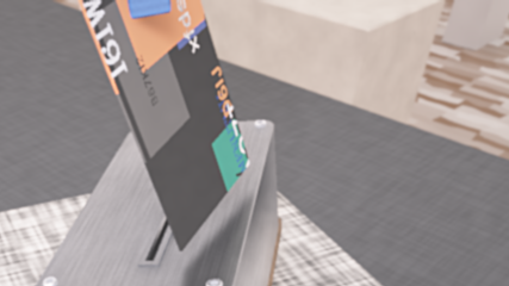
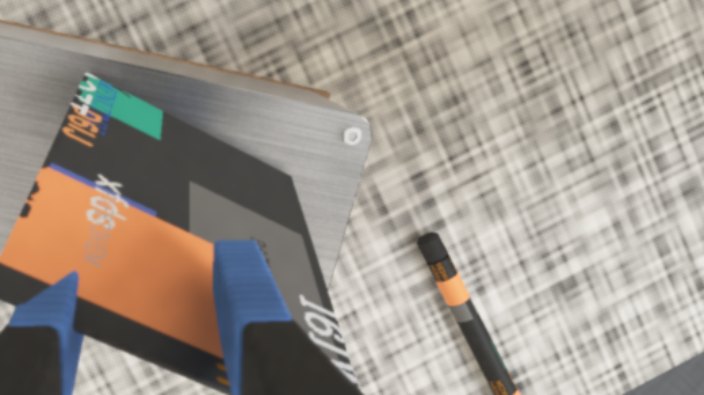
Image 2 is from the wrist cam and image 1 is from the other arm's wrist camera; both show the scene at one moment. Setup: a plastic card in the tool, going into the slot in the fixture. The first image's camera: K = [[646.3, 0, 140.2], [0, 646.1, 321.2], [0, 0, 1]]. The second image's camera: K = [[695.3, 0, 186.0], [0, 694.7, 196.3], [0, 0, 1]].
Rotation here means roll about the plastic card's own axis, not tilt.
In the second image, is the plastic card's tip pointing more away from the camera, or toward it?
Away

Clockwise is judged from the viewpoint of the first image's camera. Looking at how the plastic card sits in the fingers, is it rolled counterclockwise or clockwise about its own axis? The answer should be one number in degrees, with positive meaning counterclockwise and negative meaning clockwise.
-27.4

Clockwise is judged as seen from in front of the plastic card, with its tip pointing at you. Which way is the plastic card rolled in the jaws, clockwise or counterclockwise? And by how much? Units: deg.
Counterclockwise, 27.4°
